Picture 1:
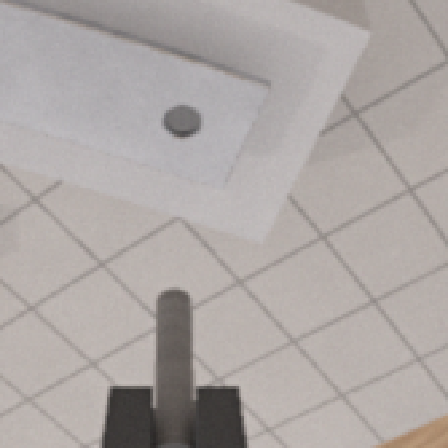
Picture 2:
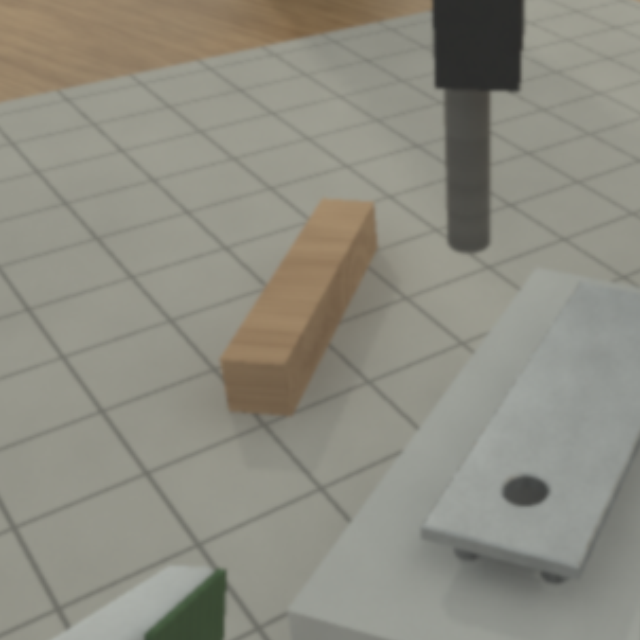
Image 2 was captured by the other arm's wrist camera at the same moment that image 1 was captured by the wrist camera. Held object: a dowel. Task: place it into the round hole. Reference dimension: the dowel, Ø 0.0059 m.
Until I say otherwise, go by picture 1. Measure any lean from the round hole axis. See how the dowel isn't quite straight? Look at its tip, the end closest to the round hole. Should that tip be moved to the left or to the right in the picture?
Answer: Right
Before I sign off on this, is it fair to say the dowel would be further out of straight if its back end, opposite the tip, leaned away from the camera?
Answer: No
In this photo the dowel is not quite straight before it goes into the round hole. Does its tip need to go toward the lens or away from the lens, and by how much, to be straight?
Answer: Toward the lens, 1.6°
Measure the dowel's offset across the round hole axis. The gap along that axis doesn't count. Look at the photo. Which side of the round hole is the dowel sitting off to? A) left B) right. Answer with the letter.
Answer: B
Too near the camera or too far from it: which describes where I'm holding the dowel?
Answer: Too far from it.
